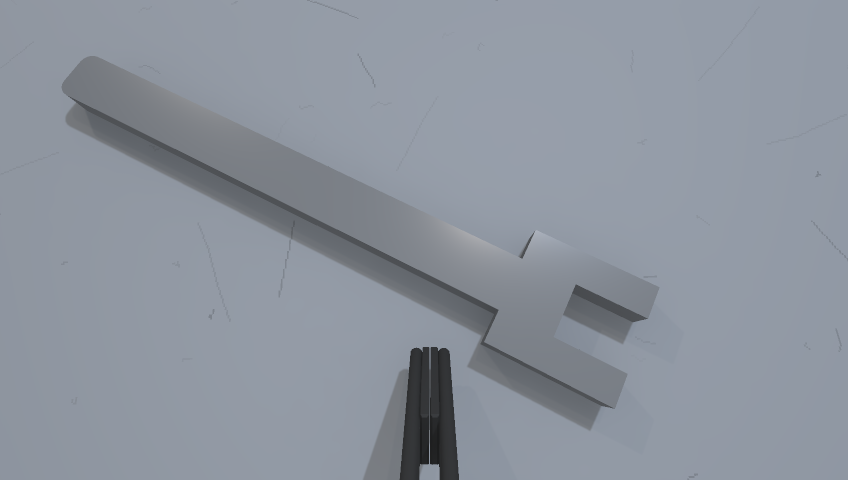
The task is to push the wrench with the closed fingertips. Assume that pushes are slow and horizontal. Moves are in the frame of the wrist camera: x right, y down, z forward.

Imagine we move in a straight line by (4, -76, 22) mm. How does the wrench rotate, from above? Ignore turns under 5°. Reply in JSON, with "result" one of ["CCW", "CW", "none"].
{"result": "CCW"}
